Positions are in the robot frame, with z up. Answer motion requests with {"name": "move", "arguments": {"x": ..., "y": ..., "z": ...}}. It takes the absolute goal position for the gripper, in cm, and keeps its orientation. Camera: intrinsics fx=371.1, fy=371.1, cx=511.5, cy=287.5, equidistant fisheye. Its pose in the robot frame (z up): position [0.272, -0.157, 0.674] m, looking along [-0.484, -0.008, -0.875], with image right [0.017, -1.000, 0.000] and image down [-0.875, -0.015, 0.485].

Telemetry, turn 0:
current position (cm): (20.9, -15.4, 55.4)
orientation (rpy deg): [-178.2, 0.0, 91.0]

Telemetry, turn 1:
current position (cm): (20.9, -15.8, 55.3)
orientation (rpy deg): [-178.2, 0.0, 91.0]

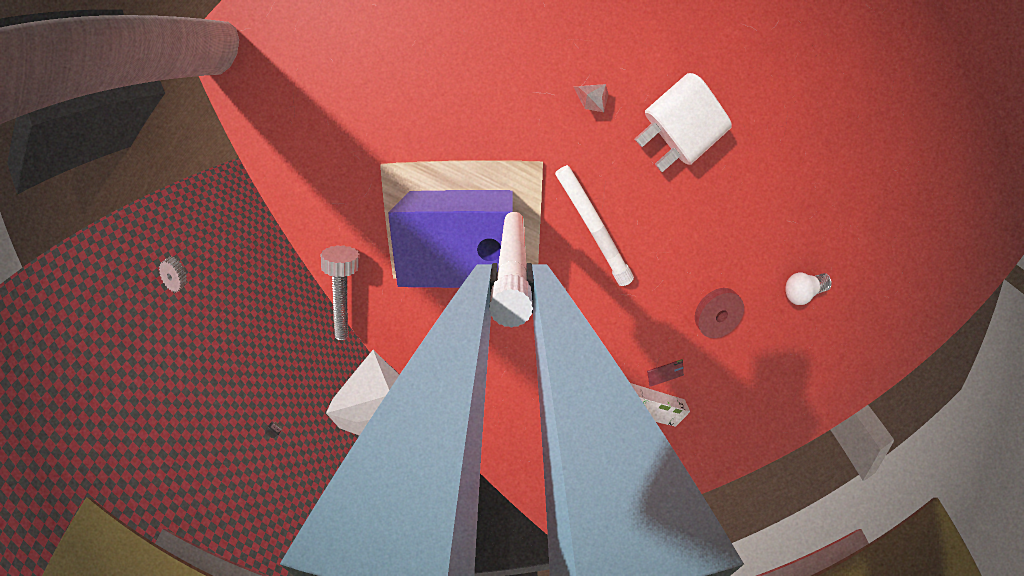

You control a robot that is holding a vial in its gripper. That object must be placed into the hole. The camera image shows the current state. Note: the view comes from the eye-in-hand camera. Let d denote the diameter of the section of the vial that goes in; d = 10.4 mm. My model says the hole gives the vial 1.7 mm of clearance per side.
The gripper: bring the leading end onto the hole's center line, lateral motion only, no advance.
{"name": "move", "arguments": {"x": 19.1, "y": -14.5, "z": 55.3}}
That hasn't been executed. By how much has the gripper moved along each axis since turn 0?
(0.0, -0.4, -0.1)
